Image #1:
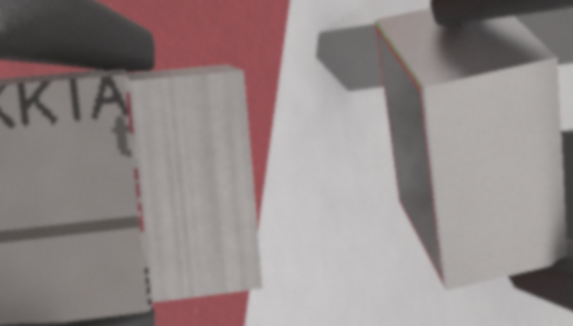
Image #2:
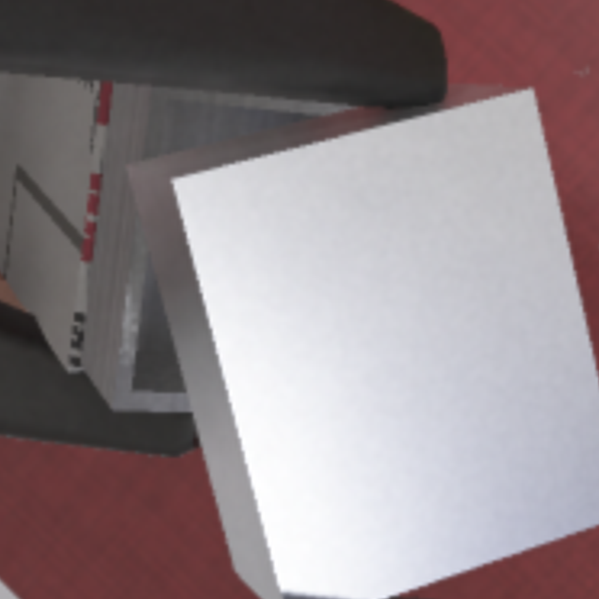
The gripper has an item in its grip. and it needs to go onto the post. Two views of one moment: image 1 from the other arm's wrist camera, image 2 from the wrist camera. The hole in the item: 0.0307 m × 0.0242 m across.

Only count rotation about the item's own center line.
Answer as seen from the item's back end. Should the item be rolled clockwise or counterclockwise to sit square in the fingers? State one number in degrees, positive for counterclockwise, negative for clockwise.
-15.2

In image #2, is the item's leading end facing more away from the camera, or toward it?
Away

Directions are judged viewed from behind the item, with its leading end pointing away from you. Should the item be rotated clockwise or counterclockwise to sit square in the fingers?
Clockwise
